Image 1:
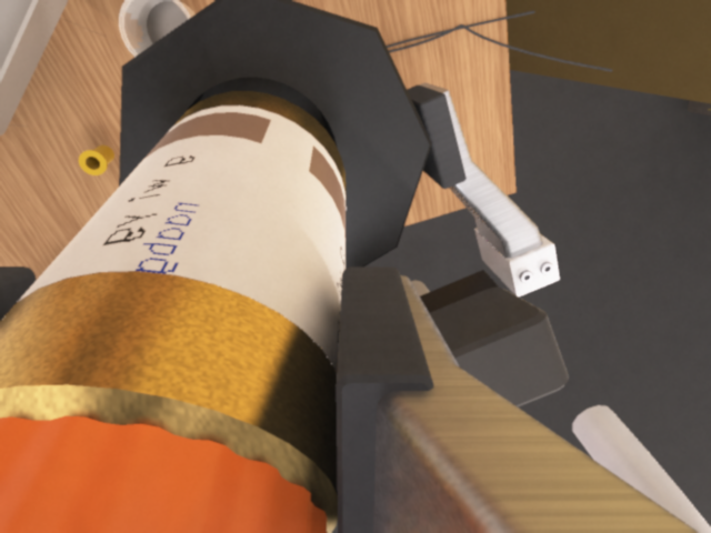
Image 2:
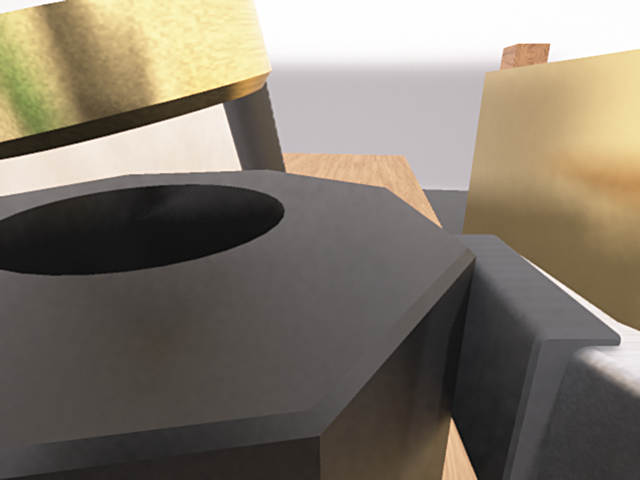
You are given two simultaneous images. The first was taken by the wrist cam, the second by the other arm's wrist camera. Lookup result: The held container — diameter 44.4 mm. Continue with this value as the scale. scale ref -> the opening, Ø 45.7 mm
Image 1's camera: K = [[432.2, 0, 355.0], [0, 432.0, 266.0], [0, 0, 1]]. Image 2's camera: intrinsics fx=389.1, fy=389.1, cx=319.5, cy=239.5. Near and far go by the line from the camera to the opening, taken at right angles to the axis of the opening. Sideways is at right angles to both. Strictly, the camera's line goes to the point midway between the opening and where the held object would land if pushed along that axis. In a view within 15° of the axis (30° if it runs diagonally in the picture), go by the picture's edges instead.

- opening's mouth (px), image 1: (259, 164)
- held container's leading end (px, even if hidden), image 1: (258, 179)
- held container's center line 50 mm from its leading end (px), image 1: (207, 320)
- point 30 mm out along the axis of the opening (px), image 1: (256, 200)
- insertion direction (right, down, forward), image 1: [-0.17, -0.48, 0.86]
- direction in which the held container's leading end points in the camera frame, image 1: [-0.01, -0.62, 0.79]
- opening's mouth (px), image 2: (147, 214)
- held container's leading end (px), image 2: (134, 117)
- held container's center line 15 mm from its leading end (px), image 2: (88, 6)
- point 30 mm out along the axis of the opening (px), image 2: (112, 8)
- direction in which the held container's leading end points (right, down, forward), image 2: [0.21, 0.87, 0.44]
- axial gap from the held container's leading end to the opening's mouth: 15.5 mm
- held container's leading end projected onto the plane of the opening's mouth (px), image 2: (150, 214)
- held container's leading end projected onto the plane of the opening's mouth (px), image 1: (259, 162)
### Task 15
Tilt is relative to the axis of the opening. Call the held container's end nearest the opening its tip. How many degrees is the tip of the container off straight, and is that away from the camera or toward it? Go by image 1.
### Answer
11°, toward the camera
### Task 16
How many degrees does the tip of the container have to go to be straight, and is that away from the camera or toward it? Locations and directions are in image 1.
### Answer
11°, away from the camera
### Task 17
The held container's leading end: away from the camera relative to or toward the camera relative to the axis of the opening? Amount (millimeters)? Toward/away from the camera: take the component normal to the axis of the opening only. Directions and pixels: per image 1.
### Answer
toward, 0.4 mm
